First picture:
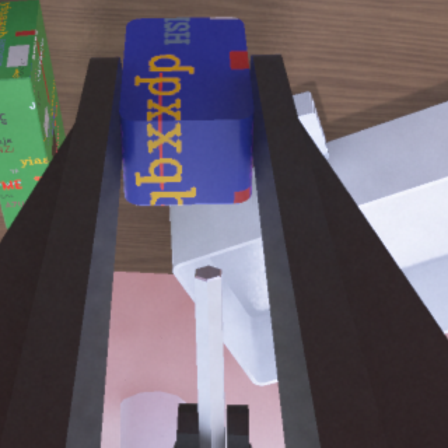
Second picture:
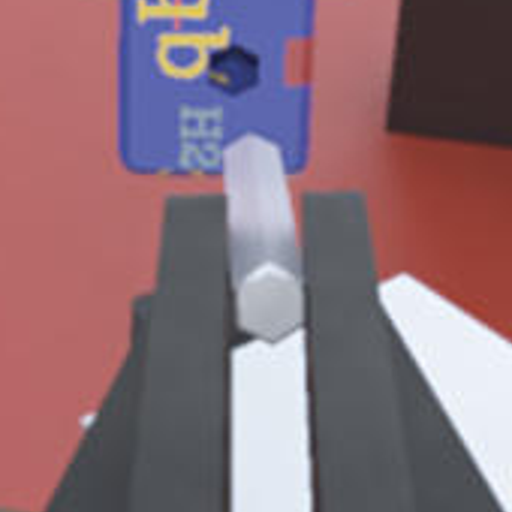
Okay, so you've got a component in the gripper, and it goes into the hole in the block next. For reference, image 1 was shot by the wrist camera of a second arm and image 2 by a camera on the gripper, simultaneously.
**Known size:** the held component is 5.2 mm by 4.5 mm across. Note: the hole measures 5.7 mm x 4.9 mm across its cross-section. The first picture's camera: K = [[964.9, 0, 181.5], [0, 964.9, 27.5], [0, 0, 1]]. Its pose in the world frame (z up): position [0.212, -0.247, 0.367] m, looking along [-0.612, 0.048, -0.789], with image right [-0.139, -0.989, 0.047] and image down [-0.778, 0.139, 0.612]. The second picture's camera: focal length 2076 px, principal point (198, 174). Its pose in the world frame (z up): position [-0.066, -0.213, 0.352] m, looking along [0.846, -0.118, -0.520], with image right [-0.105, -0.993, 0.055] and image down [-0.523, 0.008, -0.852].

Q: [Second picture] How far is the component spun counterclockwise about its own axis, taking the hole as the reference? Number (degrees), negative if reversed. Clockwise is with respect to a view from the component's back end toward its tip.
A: 5
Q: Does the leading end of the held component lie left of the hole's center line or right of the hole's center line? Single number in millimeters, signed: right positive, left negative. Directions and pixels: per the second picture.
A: 2
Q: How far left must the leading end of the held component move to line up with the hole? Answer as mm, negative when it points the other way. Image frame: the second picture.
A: 2
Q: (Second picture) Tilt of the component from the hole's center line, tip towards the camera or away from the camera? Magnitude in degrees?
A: Away, 14°
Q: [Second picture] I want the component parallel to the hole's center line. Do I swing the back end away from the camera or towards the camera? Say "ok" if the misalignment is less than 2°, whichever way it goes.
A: Away
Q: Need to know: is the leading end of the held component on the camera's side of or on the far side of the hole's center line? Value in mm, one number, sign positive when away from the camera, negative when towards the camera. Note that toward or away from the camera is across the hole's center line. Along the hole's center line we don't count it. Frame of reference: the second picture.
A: -2
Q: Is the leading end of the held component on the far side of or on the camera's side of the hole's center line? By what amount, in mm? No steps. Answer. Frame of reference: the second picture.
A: Camera's side, 2 mm
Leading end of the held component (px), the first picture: (208, 272)
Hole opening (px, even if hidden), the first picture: (198, 142)
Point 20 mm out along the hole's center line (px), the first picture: (199, 236)
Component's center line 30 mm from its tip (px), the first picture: (211, 419)
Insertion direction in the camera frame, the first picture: [-0.02, -0.85, -0.52]
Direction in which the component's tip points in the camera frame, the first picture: [-0.03, -0.95, -0.30]
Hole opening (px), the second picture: (233, 70)
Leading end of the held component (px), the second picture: (251, 163)
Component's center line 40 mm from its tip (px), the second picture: (267, 280)
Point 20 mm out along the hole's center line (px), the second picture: (233, 157)
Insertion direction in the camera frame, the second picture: [0.02, -0.42, 0.91]
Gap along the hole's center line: 26 mm
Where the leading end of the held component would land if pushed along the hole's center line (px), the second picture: (249, 48)
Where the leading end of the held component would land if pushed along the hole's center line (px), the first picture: (207, 151)
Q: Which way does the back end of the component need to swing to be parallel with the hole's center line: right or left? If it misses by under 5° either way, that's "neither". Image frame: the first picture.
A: neither
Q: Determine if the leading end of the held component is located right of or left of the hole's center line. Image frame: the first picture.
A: Right
